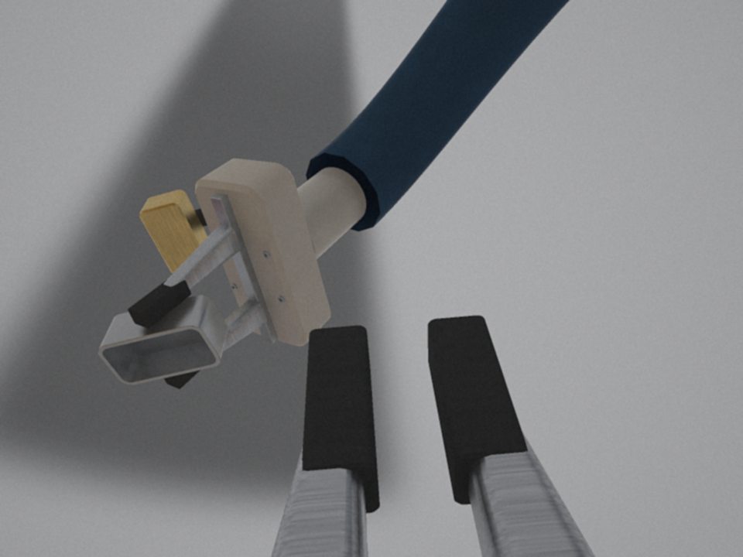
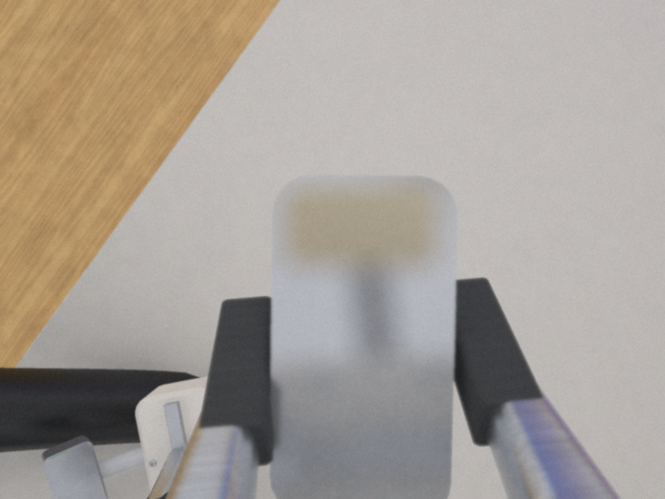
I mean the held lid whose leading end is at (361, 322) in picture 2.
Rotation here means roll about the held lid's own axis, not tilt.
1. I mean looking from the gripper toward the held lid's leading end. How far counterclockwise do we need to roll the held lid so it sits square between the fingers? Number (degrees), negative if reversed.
6

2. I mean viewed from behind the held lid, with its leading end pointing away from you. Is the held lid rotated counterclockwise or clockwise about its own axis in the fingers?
Clockwise

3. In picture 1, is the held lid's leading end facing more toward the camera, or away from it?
Toward

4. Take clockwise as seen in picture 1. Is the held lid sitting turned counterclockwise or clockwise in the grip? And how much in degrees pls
6° counterclockwise
